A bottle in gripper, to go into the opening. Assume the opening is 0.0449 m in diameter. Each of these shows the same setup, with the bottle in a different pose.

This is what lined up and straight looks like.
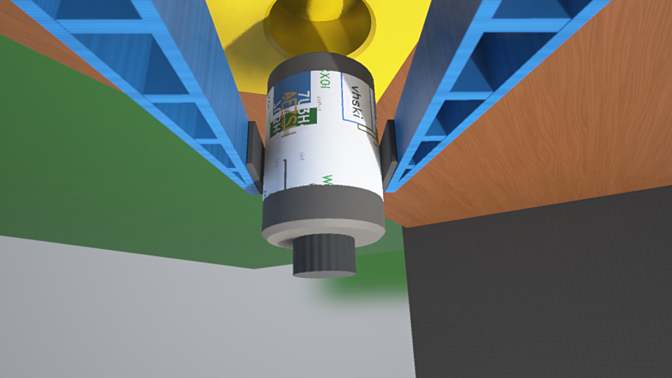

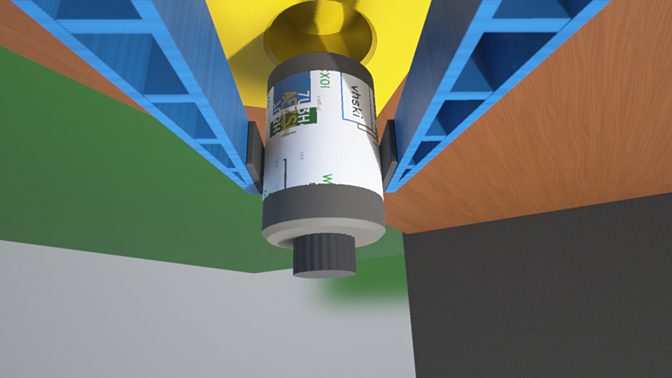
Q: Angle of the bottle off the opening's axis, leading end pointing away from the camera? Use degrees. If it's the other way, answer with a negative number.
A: 0
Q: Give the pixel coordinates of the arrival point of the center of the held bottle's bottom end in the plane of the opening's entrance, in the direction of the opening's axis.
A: [320, 45]
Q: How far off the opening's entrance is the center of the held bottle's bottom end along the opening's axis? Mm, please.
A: 20 mm

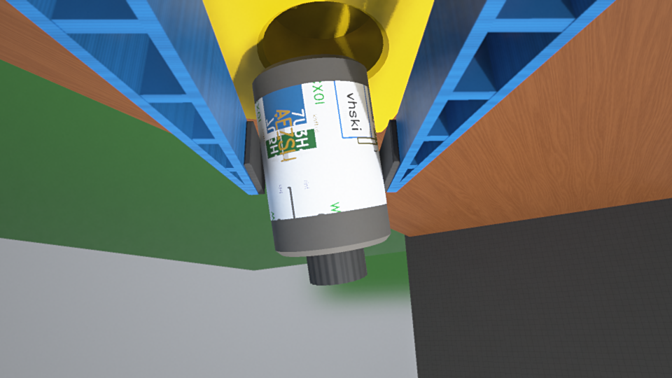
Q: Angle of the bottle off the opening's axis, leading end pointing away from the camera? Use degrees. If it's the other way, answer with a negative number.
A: -18
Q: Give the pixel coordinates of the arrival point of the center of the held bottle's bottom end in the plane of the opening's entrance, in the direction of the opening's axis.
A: [309, 61]
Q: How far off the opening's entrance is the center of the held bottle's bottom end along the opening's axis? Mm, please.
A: 7 mm

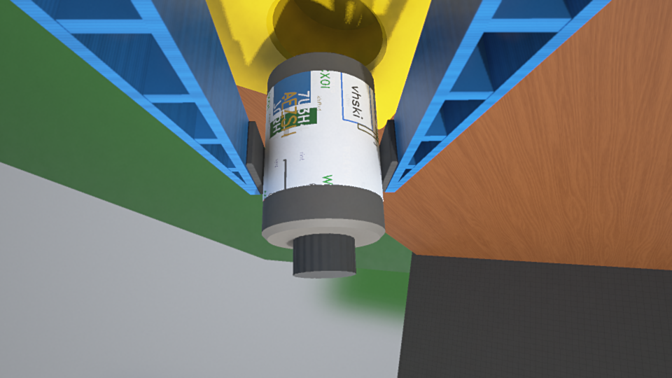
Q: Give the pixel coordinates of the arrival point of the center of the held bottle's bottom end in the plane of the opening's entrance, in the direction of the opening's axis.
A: [328, 55]
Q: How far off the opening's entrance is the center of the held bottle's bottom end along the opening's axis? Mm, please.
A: 15 mm
